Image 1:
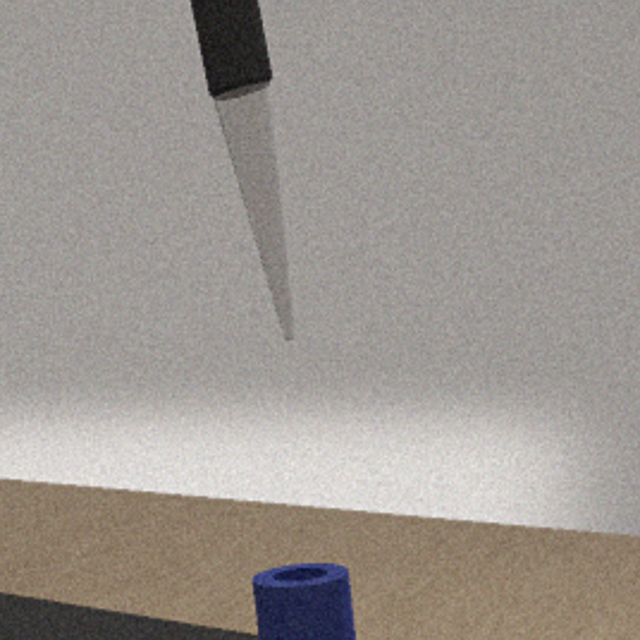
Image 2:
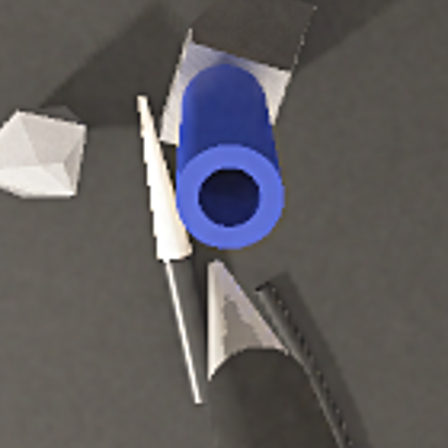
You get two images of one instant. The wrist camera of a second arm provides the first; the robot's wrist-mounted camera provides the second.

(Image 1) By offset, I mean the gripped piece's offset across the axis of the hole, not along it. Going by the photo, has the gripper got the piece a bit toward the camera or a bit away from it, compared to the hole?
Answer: A bit toward the camera, 4 mm.

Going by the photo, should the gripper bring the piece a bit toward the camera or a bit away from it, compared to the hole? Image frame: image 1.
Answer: A bit away from the camera, 4 mm.

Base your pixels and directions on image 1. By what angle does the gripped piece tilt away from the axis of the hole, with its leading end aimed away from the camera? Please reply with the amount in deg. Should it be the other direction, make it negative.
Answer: +4

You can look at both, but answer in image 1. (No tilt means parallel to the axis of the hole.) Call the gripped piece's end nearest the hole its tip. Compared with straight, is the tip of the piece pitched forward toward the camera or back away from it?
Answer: The tip is pitched back away from the camera.

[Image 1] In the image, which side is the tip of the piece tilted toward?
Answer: Right

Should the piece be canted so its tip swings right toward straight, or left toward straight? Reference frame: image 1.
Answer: Left
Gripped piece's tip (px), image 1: (290, 339)
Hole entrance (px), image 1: (299, 574)
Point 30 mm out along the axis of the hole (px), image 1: (283, 428)
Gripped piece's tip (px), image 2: (216, 268)
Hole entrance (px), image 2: (229, 197)
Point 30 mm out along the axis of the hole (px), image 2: (232, 255)
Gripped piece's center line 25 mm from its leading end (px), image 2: (236, 327)
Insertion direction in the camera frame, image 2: [-0.01, -0.33, 0.95]
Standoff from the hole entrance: 47 mm
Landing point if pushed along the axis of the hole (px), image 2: (214, 173)
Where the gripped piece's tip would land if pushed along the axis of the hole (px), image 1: (317, 577)
